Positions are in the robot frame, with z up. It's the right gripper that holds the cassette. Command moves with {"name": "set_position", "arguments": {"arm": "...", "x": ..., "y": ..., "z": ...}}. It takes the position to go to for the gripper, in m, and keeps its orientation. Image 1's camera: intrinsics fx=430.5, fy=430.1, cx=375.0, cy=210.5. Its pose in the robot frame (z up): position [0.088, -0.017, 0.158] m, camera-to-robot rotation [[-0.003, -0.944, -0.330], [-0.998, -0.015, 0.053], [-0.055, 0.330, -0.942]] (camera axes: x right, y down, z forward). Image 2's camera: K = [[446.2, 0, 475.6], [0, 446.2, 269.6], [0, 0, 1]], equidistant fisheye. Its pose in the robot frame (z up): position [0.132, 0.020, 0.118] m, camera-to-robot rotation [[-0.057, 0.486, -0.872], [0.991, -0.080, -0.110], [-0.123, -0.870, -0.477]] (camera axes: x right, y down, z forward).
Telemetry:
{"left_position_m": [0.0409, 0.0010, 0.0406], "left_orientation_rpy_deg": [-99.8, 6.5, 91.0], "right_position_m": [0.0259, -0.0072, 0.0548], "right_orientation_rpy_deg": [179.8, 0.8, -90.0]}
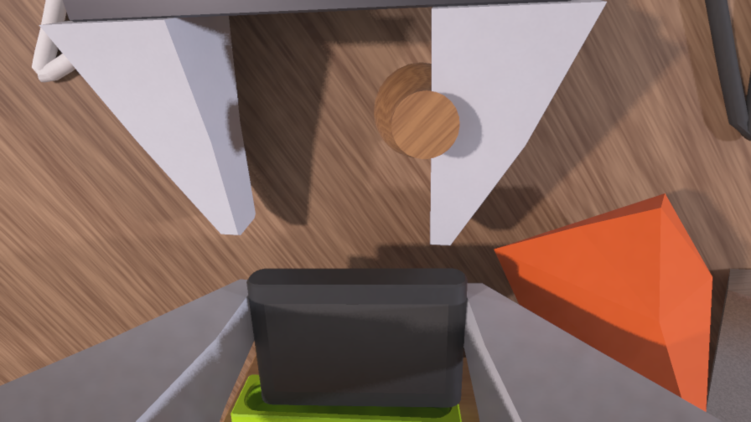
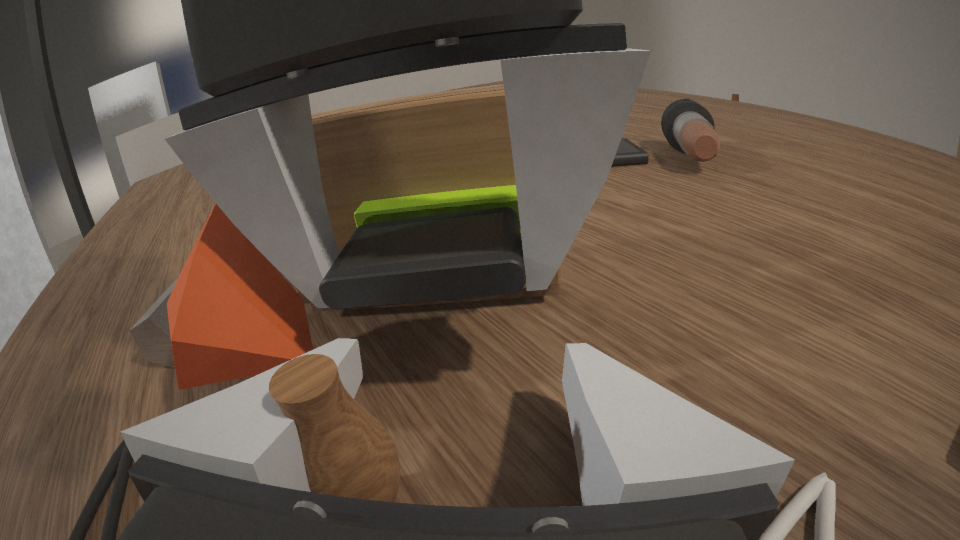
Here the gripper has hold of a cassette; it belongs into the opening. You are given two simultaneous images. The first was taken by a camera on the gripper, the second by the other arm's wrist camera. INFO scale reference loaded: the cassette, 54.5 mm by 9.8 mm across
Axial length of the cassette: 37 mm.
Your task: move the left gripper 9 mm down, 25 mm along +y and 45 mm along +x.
{"name": "set_position", "arguments": {"arm": "left", "x": 0.0859, "y": 0.0260, "z": 0.0316}}
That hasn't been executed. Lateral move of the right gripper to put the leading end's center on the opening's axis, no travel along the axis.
{"name": "set_position", "arguments": {"arm": "right", "x": 0.0259, "y": -0.0036, "z": 0.0554}}
